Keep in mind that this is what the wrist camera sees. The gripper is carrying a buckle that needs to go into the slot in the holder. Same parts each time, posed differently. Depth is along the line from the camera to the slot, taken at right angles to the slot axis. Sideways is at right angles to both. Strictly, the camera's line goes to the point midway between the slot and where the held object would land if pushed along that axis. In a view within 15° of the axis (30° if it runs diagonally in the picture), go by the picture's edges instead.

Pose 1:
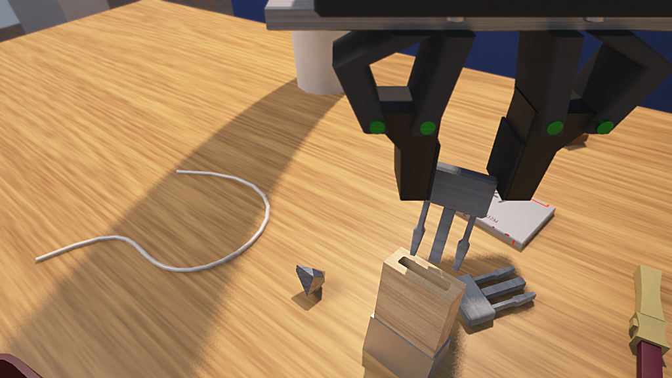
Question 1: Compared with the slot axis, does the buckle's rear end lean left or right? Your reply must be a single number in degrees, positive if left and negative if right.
-1
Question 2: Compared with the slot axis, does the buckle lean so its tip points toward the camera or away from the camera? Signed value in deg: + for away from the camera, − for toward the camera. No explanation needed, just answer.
-8
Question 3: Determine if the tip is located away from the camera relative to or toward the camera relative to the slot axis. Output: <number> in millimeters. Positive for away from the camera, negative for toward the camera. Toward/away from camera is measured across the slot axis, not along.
5
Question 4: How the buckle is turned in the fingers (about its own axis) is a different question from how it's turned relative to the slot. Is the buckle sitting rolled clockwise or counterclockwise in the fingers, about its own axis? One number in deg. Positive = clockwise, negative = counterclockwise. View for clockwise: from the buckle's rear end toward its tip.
25
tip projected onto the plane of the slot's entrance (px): (432, 267)

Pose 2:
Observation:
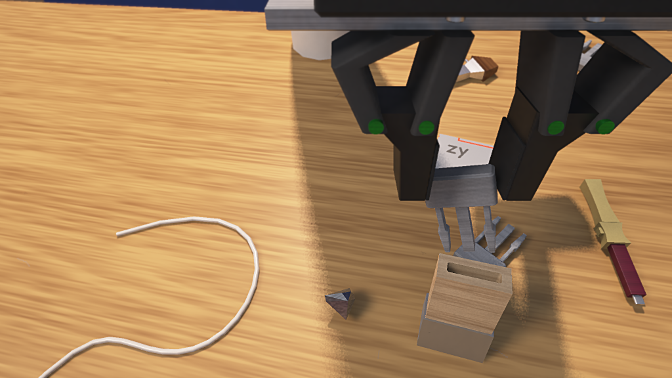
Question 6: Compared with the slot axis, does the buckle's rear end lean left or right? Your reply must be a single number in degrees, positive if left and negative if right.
18
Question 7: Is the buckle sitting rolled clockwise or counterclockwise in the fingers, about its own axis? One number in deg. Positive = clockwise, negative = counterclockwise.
18
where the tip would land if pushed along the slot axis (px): (462, 268)

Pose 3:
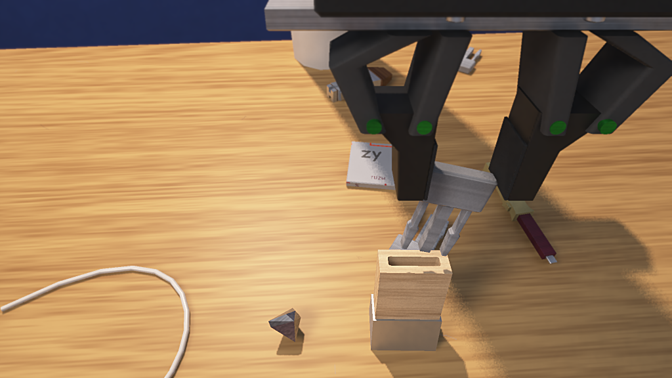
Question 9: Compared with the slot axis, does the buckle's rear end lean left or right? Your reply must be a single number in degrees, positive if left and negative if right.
-12
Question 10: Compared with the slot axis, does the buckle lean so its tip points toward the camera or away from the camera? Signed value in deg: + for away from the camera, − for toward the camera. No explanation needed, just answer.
-6
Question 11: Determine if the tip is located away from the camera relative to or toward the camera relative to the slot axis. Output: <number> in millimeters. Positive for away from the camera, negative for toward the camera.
-2
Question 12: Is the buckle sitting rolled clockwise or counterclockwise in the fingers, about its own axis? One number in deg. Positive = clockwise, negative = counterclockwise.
0
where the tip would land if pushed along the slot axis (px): (419, 266)

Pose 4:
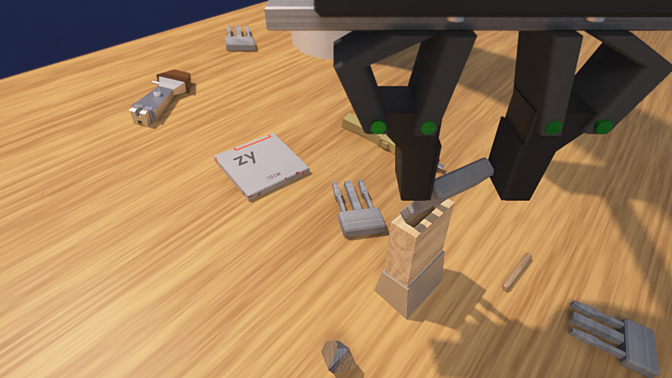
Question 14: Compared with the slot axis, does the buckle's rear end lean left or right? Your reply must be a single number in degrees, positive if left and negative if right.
-19
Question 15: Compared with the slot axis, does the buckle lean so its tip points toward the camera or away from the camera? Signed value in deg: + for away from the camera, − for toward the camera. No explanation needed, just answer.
27
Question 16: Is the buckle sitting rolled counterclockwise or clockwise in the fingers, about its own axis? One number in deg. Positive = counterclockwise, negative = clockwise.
26
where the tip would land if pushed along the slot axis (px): (419, 211)

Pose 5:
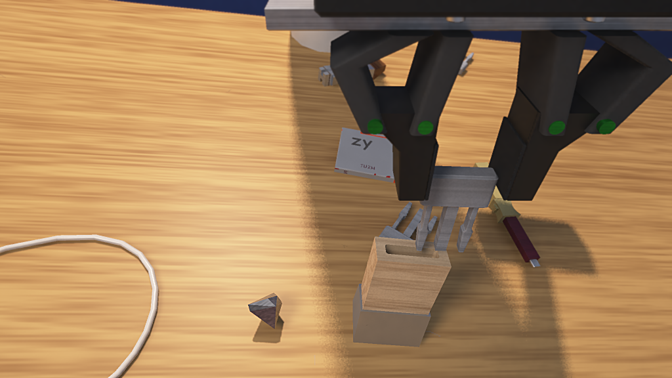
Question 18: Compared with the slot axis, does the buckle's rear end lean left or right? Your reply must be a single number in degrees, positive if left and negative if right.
5
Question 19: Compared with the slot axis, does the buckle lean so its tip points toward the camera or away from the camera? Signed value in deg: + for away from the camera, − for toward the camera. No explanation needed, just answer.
3
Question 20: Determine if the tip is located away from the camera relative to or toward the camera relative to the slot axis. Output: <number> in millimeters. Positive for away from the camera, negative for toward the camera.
6
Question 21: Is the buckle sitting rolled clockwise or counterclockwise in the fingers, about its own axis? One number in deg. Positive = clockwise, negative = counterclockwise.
1
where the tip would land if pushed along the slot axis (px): (437, 251)

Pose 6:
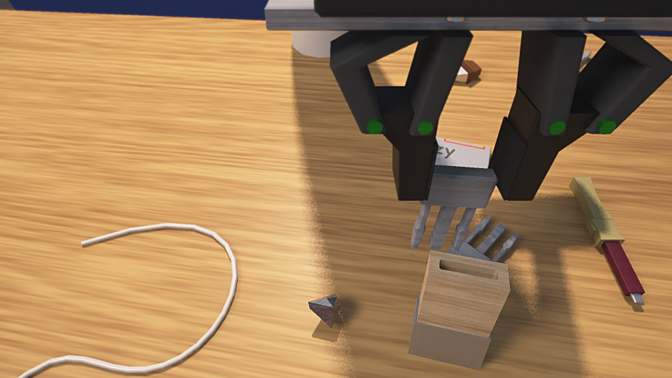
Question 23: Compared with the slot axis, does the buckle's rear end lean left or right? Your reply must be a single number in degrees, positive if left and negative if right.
-5
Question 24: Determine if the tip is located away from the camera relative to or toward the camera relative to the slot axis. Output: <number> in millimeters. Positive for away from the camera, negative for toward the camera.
6
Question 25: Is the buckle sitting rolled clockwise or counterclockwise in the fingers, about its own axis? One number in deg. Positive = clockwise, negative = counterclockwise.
0
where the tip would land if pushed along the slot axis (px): (433, 248)

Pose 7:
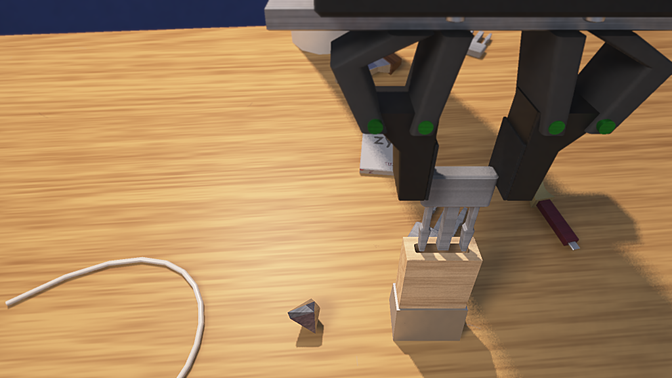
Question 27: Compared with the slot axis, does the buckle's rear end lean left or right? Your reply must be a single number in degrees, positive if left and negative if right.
0
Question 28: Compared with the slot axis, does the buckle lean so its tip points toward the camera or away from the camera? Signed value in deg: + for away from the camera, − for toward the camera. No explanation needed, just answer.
0
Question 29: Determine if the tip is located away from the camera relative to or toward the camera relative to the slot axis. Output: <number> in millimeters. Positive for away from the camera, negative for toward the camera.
0
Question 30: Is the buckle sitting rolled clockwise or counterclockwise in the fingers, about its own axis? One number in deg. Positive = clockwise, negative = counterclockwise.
0
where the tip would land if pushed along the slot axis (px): (441, 248)

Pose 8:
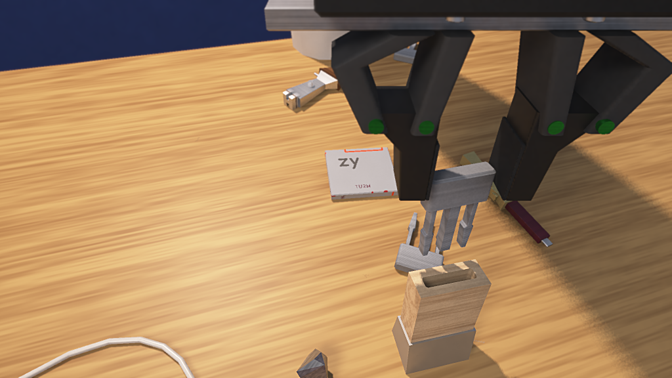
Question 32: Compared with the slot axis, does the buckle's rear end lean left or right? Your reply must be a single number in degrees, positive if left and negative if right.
0
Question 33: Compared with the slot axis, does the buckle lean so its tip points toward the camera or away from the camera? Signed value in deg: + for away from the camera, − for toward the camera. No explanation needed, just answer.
0
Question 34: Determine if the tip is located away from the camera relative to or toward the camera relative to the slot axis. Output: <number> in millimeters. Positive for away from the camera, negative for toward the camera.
8
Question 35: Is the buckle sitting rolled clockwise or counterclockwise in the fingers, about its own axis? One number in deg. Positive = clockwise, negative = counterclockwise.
-15
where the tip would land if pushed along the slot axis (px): (438, 260)
